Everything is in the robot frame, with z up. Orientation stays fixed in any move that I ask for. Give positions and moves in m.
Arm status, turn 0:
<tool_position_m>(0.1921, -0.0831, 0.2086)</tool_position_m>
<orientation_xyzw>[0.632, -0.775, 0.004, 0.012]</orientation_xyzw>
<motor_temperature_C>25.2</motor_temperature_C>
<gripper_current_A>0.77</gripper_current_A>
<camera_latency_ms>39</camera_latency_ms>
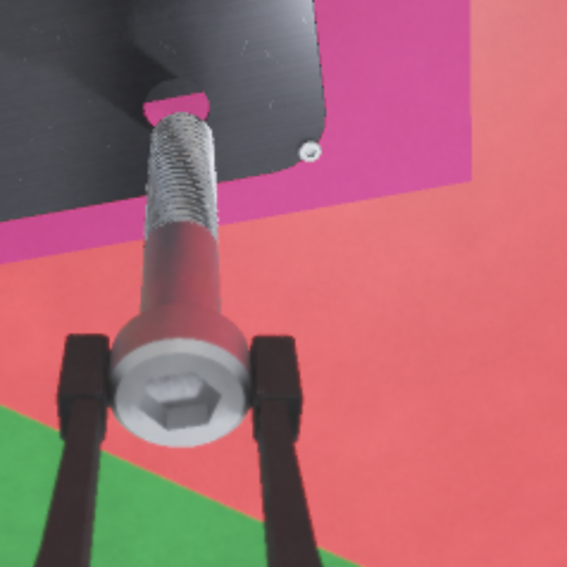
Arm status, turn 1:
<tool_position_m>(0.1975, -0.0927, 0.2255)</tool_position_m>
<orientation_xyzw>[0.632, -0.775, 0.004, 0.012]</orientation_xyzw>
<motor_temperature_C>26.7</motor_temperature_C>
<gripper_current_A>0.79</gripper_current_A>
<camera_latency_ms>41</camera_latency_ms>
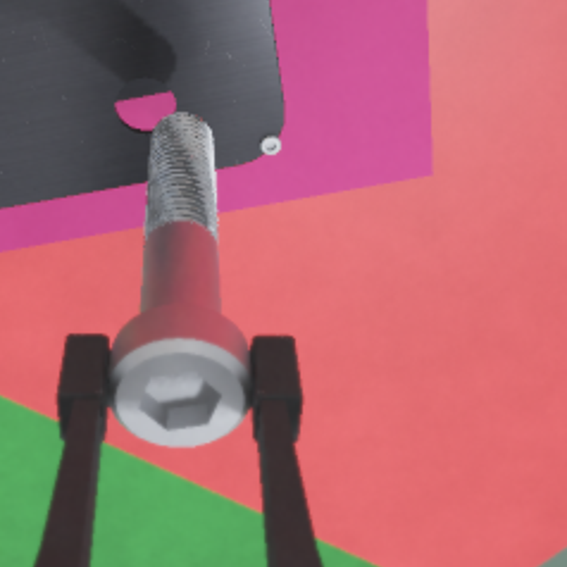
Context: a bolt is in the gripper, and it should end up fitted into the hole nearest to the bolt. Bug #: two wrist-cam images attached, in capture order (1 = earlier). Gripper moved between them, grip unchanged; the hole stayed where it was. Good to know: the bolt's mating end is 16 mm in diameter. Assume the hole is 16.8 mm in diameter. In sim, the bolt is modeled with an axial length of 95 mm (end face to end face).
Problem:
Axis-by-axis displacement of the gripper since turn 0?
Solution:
(0.0054, -0.0096, 0.0169)
